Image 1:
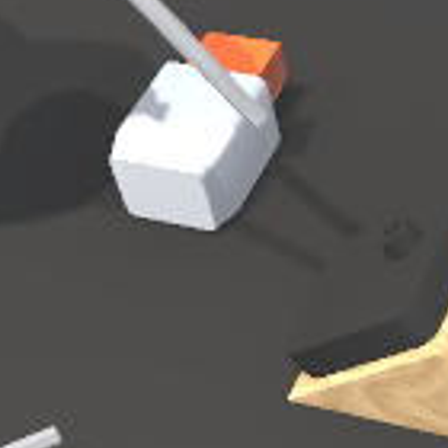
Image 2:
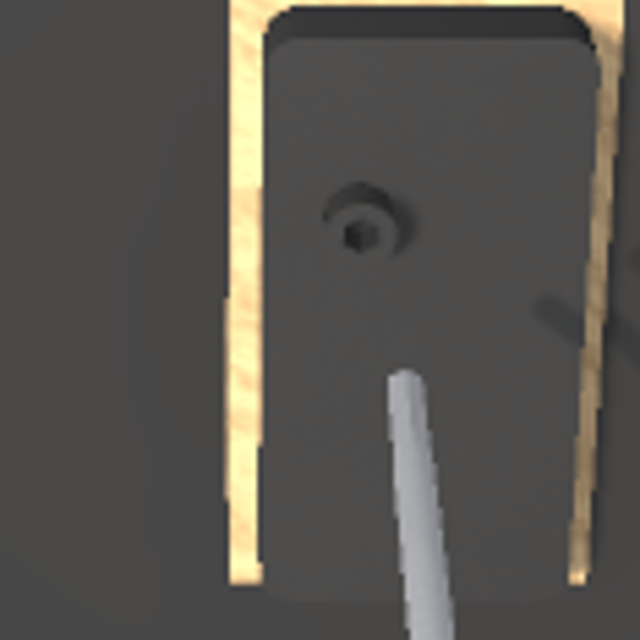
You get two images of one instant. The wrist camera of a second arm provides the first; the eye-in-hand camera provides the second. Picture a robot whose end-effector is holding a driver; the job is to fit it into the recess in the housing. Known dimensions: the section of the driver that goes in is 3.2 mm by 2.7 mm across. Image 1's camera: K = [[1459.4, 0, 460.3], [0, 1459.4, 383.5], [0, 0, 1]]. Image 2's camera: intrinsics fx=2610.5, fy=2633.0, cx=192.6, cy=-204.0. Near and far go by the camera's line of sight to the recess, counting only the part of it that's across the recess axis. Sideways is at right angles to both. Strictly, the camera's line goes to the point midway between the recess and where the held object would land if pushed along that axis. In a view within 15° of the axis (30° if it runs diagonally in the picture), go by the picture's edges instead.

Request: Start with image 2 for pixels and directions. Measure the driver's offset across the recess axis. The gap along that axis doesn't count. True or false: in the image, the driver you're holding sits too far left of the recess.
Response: False
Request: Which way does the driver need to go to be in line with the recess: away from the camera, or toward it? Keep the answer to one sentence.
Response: It needs to go away from the camera.
